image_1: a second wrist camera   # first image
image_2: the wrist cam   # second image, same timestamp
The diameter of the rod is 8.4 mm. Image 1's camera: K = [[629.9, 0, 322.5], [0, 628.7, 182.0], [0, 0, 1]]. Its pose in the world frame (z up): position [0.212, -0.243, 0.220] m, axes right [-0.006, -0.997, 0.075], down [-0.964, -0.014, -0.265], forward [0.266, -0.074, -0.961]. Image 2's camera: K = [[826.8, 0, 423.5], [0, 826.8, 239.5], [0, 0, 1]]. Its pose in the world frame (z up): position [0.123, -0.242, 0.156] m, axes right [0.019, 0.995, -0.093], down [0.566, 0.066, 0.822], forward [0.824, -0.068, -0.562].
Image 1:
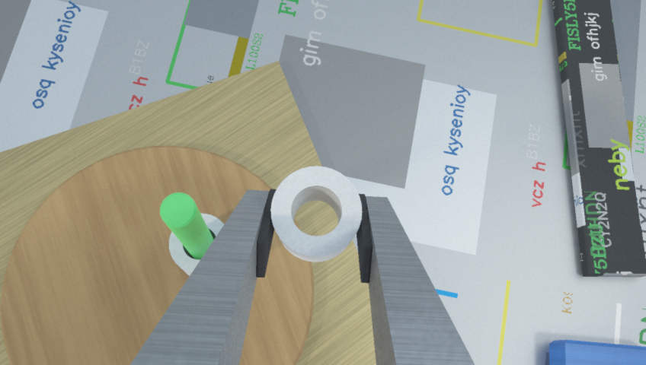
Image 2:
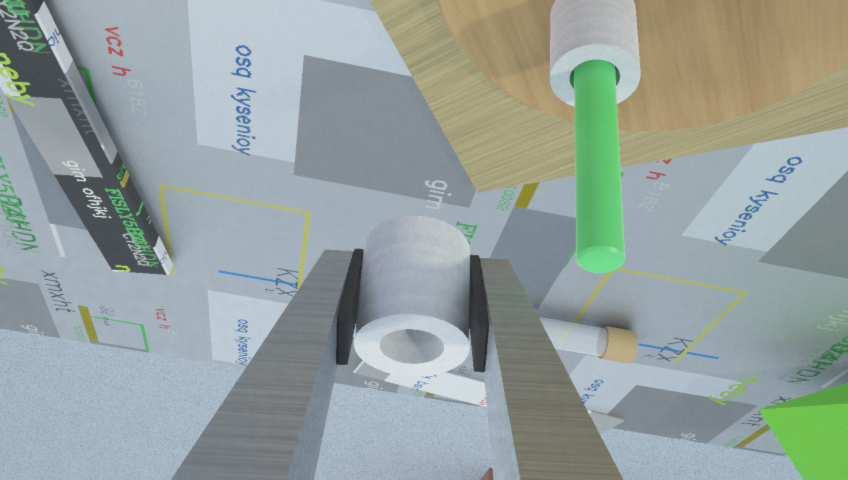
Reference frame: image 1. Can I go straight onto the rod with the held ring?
No. Tilt the held ring's rear end 3° right and 5° up in the image, pivoting on its leading end. Shift the held ring 32.1 mm left and 3.1 mm up in the image. Then guide it straight on.

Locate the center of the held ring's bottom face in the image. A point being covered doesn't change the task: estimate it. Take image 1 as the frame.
(315, 222)

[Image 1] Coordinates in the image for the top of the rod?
(177, 209)

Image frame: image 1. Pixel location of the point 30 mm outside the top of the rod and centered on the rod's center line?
(154, 173)

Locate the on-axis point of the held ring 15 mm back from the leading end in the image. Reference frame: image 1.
(316, 213)

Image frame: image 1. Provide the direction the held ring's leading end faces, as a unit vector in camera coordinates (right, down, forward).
[-0.02, 0.18, 0.98]

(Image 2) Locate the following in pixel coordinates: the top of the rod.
(600, 261)

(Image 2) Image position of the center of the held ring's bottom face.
(417, 249)

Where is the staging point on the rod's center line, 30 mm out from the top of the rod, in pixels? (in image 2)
(605, 423)

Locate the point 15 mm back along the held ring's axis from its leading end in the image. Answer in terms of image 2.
(413, 321)

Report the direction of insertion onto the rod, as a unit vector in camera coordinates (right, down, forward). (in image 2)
[0.09, -0.82, 0.56]

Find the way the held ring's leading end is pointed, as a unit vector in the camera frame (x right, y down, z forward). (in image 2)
[0.04, -0.77, 0.63]

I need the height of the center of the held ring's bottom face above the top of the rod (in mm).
2.2 mm

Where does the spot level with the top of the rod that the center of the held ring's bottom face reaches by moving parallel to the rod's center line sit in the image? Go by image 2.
(418, 239)

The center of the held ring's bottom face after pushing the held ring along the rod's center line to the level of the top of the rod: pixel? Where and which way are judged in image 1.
(315, 224)
